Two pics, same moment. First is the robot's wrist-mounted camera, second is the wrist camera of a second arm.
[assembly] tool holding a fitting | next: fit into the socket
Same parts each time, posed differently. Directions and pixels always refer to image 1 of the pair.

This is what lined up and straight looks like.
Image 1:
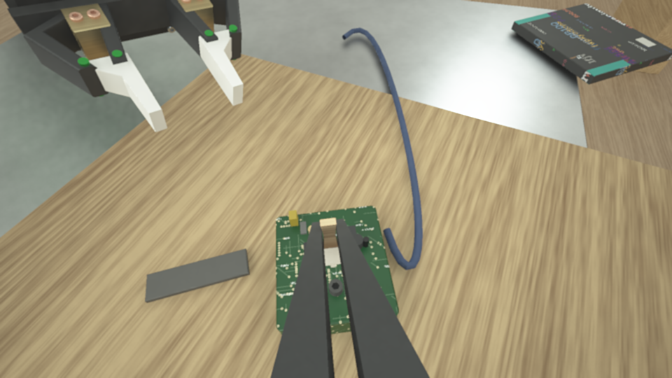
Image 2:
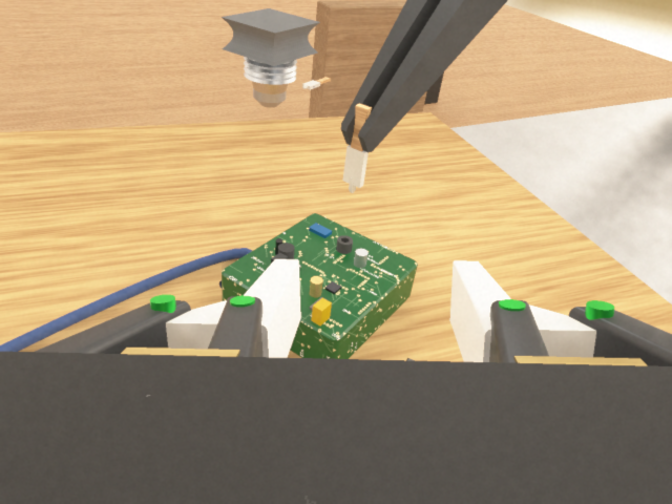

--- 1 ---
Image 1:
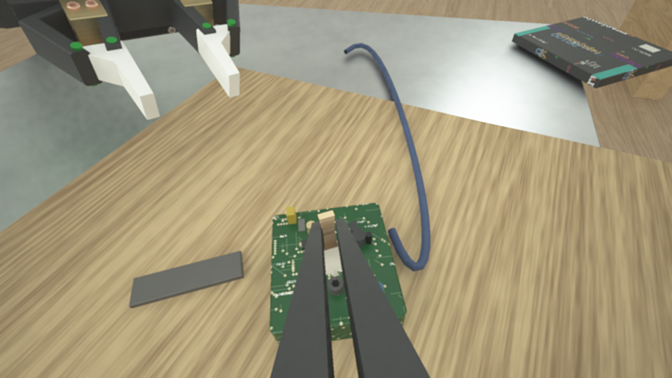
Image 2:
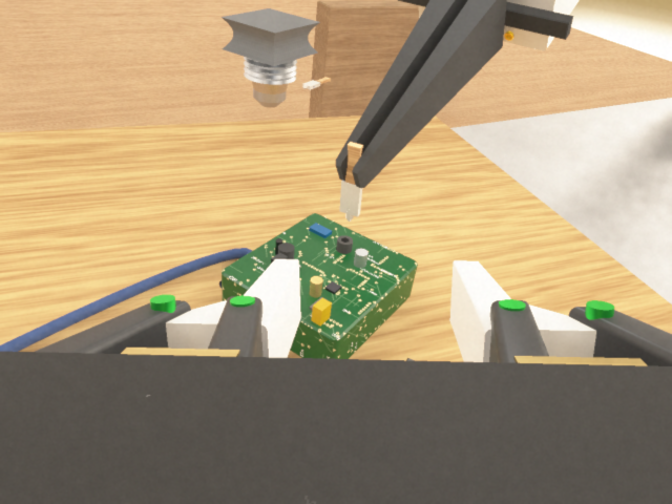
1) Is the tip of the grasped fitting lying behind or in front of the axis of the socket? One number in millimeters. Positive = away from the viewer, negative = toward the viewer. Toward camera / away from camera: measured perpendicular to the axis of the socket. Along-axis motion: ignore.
-1.3
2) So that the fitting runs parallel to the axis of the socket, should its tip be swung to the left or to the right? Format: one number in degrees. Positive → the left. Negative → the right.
+0.4
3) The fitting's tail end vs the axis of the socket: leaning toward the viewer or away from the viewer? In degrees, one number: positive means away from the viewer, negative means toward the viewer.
+5.9
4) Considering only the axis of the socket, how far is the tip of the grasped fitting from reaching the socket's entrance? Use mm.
10.6 mm

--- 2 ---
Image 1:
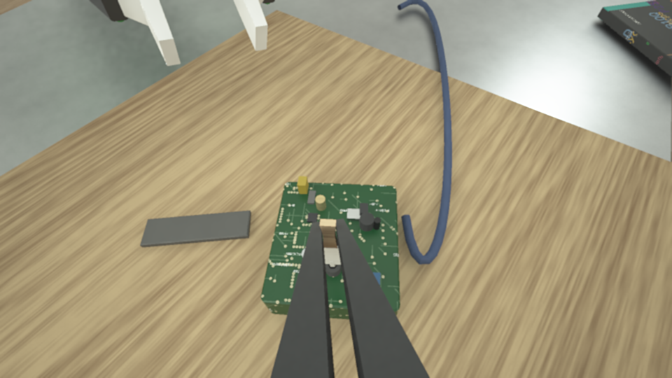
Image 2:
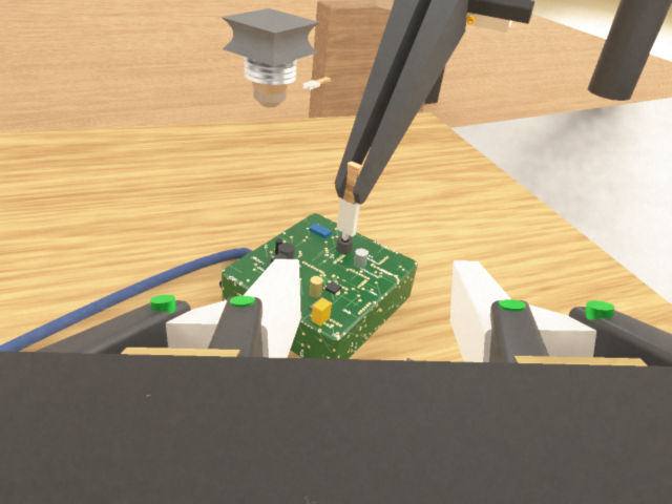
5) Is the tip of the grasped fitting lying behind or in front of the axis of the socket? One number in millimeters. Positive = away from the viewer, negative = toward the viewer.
-0.1
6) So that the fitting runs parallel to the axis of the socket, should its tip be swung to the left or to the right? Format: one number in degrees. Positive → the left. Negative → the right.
-0.2
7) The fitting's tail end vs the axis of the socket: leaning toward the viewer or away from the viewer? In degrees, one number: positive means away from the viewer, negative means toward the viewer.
+0.4
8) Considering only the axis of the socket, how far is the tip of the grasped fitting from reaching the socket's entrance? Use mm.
0.2 mm

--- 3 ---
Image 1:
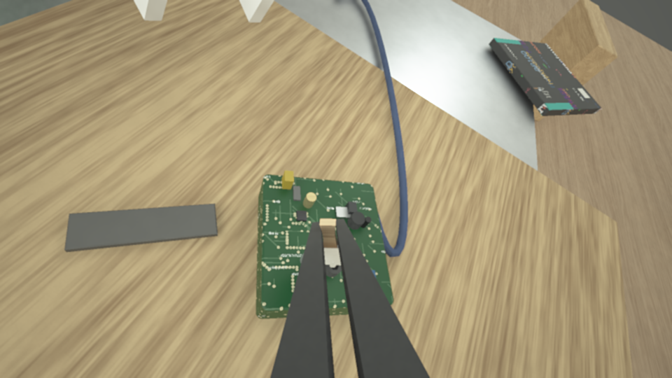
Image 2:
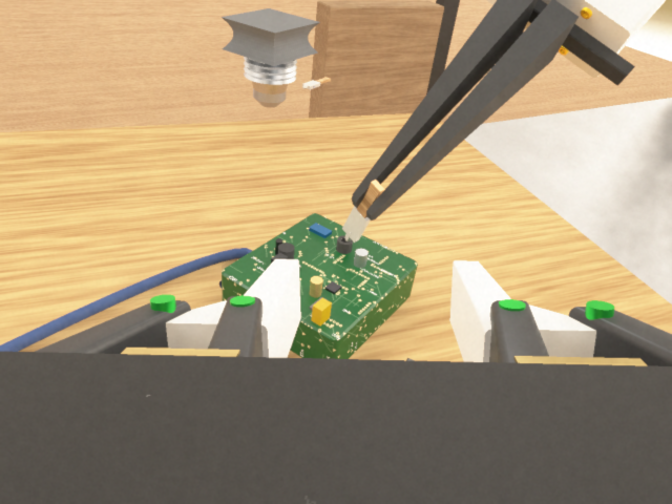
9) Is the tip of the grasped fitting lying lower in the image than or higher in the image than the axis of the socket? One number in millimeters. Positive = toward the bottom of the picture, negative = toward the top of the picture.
+0.2
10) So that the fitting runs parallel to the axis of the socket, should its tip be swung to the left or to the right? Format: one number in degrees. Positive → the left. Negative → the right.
+20.9
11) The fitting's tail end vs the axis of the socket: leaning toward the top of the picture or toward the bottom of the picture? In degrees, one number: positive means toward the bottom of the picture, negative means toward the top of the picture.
-4.7
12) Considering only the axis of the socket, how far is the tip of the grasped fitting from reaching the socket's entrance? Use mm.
0.5 mm

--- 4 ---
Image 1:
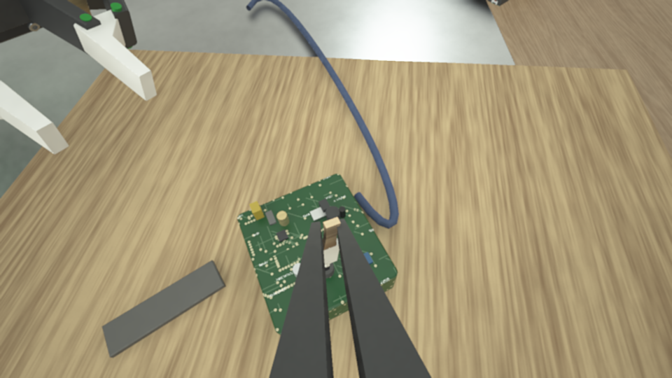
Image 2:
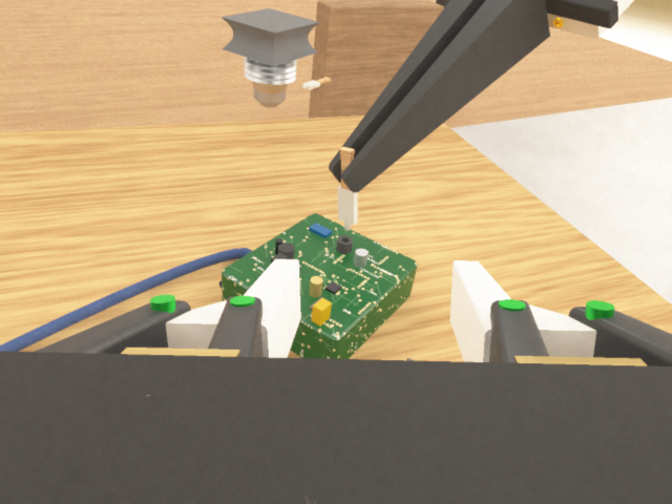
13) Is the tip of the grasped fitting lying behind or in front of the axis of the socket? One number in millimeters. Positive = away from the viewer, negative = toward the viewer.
-1.3
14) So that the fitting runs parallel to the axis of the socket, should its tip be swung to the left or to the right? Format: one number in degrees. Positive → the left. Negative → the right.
-8.6
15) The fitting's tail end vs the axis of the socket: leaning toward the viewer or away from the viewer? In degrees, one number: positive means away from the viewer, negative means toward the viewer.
+1.5
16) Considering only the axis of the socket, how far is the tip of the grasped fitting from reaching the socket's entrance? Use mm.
5.4 mm
